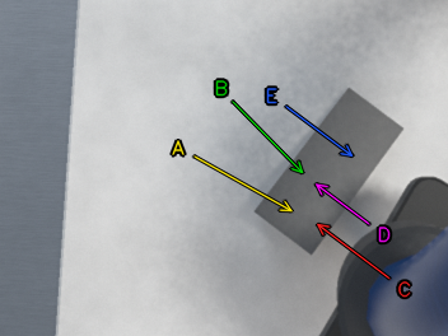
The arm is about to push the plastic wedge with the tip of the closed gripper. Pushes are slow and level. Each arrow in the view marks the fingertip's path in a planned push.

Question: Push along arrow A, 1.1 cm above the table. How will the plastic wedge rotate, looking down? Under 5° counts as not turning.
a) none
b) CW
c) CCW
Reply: c
